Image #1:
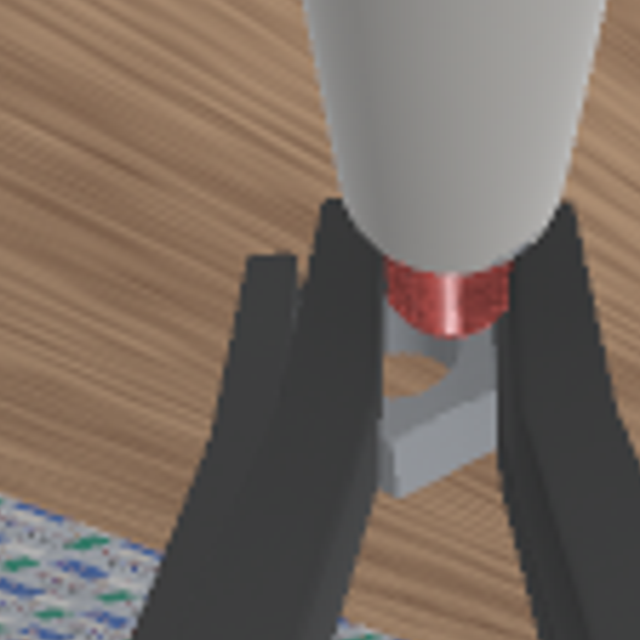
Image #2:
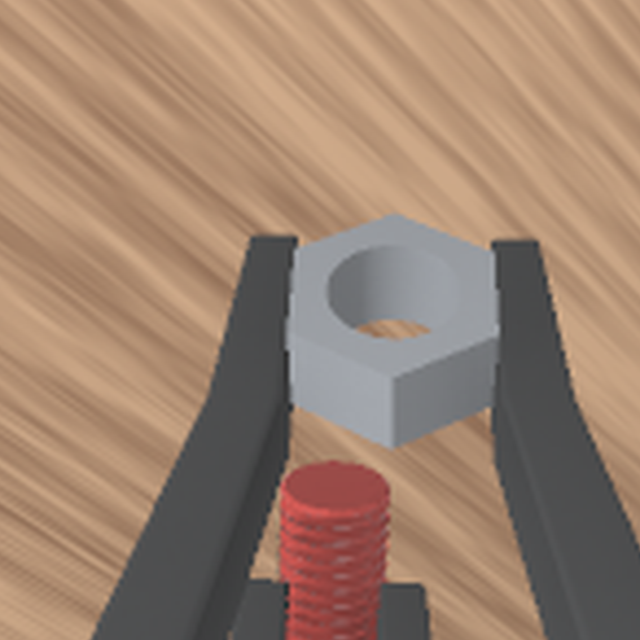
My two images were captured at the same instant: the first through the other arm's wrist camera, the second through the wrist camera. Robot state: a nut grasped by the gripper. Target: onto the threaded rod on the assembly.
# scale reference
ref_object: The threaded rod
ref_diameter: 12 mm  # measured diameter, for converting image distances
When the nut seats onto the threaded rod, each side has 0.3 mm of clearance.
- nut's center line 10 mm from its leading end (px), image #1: (399, 402)
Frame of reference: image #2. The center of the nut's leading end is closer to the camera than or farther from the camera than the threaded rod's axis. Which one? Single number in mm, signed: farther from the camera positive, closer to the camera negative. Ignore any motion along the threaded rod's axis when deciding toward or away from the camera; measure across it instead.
-2.9
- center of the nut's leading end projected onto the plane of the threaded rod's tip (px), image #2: (385, 499)
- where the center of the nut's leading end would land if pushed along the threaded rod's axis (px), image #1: (389, 307)
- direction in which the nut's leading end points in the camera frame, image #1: [-0.05, -0.61, -0.79]
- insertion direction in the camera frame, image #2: [-0.05, 0.92, 0.38]
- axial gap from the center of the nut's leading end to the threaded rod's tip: 15.2 mm
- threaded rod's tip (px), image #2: (335, 484)
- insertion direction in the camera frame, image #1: [-0.02, -0.23, -0.97]
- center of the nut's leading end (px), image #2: (392, 364)
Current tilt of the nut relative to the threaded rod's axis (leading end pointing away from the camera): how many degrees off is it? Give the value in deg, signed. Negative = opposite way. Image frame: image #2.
24
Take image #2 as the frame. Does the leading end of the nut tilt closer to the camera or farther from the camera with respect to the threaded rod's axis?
farther
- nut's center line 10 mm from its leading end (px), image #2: (393, 292)
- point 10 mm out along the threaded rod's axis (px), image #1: (449, 301)
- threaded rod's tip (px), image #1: (450, 274)
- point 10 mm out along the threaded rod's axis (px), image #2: (338, 398)
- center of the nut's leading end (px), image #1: (393, 343)
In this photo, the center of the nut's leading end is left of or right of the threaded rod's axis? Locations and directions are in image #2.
right
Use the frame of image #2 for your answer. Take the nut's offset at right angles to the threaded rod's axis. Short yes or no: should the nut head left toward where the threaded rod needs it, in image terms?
Yes
